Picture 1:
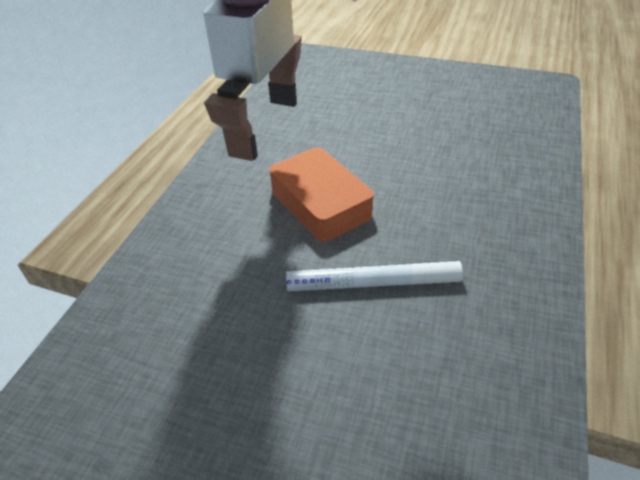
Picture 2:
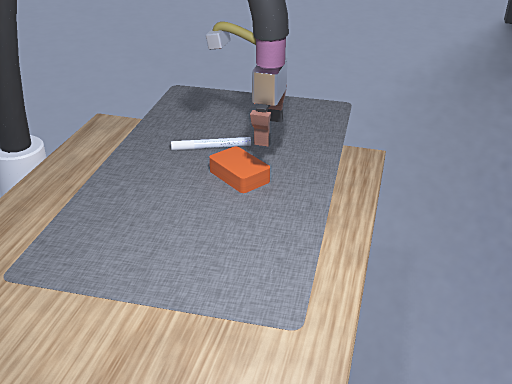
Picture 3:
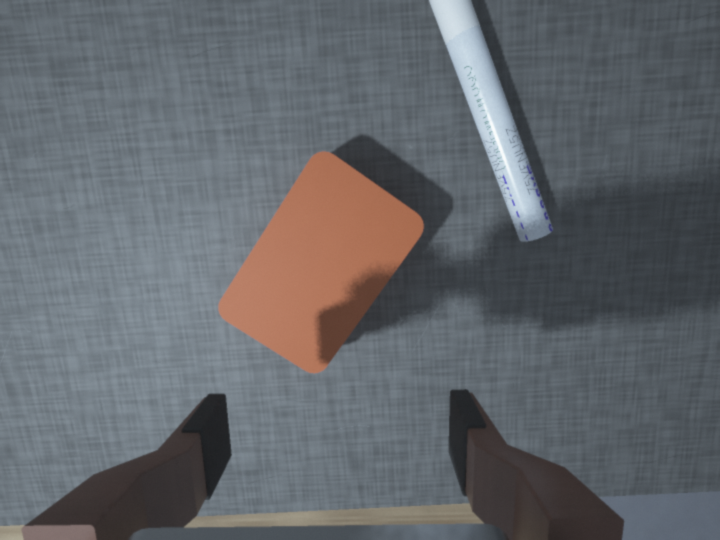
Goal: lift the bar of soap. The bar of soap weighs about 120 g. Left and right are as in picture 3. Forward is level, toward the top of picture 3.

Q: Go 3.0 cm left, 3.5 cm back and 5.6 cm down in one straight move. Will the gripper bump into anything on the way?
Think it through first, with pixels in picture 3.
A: Path of the gripper's tip: [338, 423] to [286, 422]
Height above the table: 8.2 cm to 2.6 cm
Nothing is in the way.
Answer: No
